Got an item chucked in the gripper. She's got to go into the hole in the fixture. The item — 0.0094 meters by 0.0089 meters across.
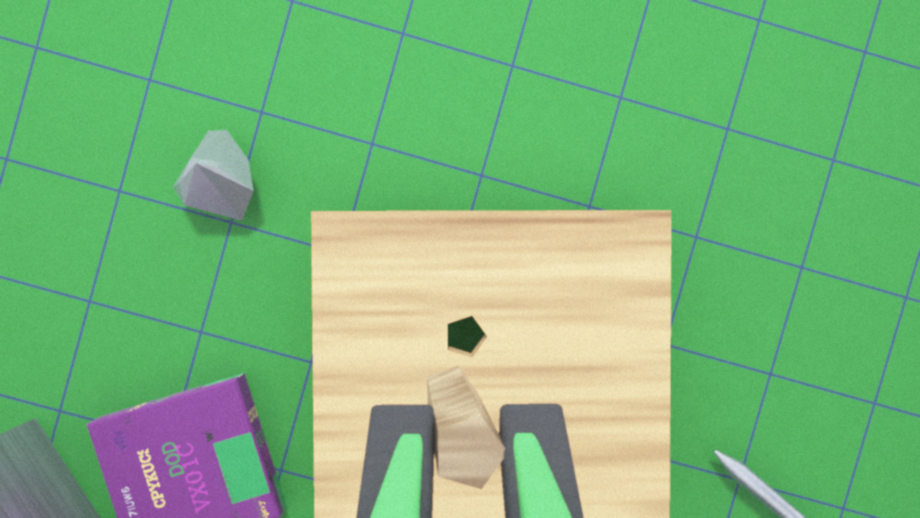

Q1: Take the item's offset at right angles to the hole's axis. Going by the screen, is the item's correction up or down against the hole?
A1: The correction is up on the screen.

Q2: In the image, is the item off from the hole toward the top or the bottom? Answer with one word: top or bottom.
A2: bottom

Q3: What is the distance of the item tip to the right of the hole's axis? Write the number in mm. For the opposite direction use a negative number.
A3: -5.1

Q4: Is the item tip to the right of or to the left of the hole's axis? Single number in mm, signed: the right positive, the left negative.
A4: -5.1

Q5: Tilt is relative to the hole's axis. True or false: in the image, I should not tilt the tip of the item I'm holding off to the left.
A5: True

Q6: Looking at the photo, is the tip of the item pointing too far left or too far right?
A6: It's pointing too far left.

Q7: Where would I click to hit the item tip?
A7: (449, 392)

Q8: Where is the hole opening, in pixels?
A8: (465, 336)

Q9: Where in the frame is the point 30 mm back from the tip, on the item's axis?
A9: (464, 436)

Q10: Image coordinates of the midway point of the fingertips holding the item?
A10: (466, 423)

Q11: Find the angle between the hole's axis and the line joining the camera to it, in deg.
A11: 8 deg

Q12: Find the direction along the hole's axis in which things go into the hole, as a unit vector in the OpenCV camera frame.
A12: [-0.03, -0.03, 1.00]

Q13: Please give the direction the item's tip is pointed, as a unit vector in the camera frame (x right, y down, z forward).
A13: [-0.08, -0.03, 1.00]

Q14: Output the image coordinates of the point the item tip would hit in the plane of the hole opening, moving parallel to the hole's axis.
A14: (445, 342)
